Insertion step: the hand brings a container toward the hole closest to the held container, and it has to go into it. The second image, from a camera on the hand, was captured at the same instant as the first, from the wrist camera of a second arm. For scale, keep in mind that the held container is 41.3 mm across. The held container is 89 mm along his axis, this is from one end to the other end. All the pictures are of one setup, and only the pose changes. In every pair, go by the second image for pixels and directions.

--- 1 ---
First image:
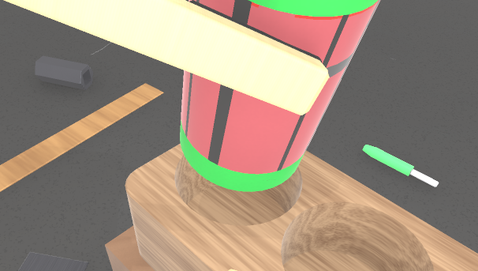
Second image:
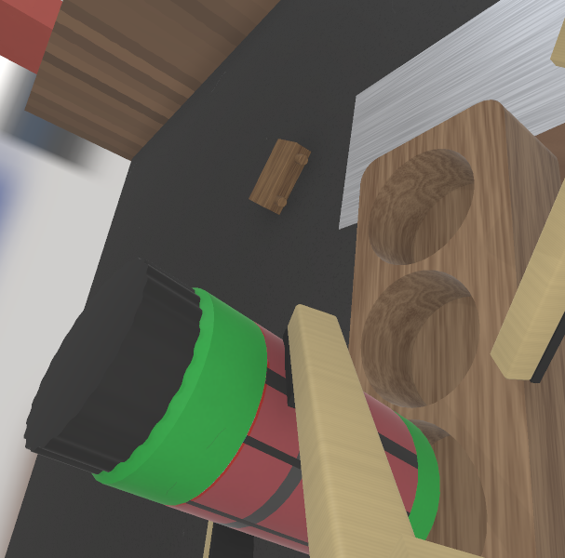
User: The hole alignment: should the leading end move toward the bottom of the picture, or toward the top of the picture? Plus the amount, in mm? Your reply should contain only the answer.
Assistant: Down, 2.5 mm
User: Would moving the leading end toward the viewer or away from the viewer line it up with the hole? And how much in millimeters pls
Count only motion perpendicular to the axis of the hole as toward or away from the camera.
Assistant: Away, 3.5 mm
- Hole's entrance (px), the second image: [410, 501]
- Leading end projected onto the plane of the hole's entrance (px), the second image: [420, 494]

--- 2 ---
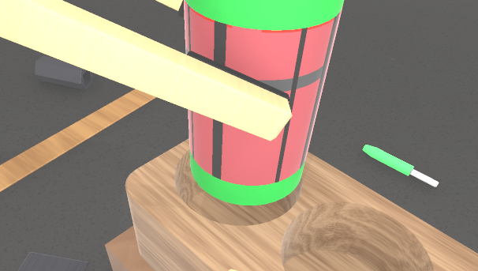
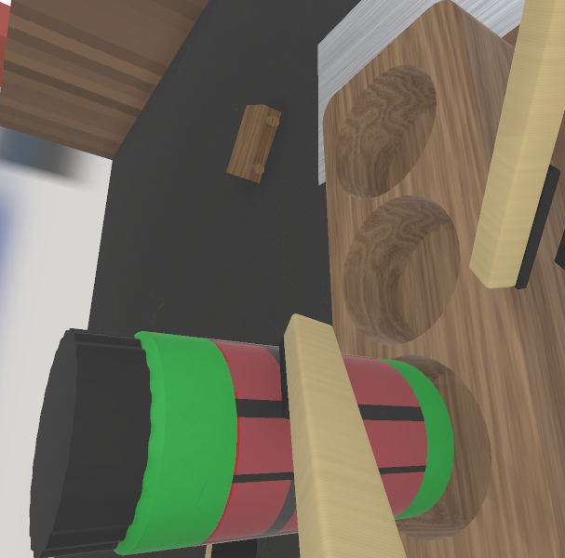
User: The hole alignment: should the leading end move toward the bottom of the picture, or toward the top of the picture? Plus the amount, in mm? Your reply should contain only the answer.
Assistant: Down, 1.8 mm
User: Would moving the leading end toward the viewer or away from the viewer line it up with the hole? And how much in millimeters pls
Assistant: Toward, 1.6 mm
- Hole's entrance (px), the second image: [410, 441]
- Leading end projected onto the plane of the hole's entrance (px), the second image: [405, 434]

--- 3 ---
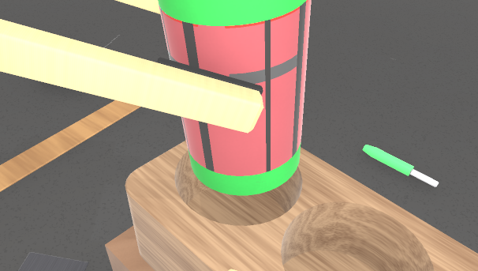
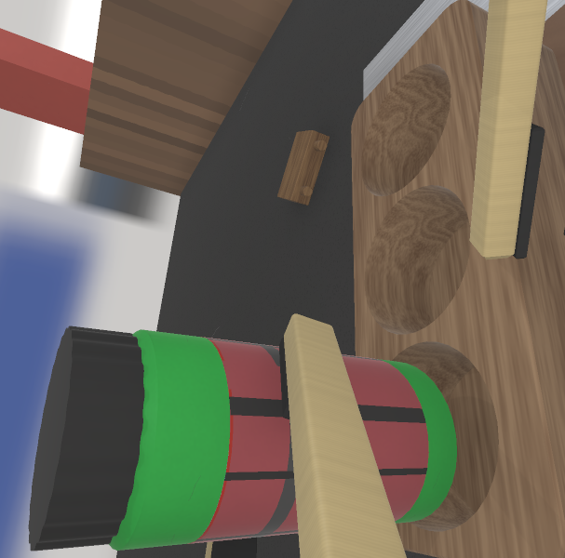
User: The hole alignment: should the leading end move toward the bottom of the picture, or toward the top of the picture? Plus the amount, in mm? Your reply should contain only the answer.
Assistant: Up, 2.7 mm
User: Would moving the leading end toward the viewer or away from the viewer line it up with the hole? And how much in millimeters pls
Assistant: Toward, 5.0 mm
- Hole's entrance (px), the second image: [422, 429]
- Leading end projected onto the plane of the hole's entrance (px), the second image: [410, 438]
